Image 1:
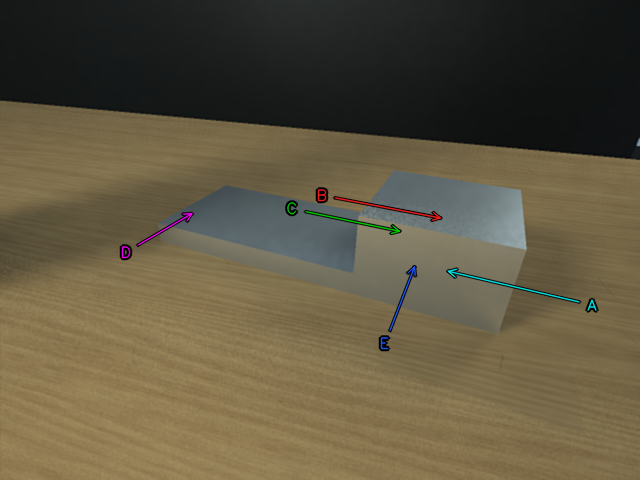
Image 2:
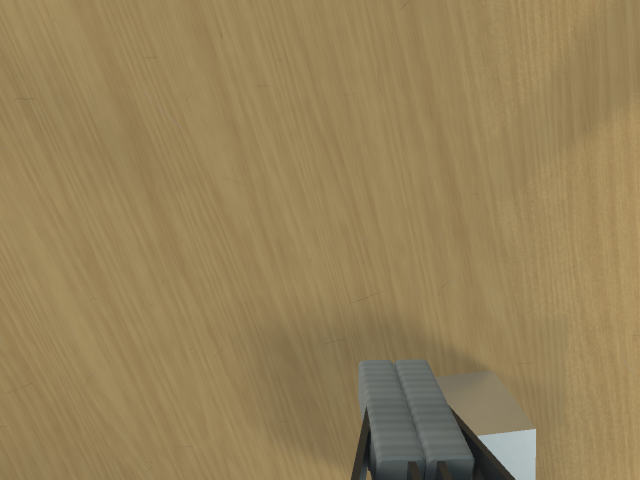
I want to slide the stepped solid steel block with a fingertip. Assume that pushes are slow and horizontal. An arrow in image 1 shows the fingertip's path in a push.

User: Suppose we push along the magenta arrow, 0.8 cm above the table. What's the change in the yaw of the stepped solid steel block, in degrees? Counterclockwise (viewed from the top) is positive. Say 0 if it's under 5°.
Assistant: -14
